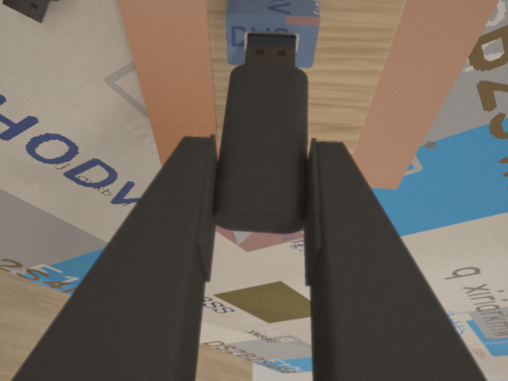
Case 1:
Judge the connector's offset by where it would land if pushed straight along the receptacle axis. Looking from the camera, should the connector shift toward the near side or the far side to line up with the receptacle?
Far side

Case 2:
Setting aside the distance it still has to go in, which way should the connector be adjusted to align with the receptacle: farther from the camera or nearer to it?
Farther

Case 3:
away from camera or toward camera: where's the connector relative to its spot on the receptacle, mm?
toward camera, 1 mm

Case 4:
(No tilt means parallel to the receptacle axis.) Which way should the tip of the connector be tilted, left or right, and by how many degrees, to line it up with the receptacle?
Left, 2 degrees

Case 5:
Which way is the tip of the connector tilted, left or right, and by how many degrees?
Right, 2 degrees

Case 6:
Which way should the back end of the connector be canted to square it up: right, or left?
It should be canted right.

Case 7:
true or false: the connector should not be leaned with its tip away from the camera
false

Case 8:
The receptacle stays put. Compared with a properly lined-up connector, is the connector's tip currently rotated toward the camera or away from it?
The tip is rotated 3° toward the camera.
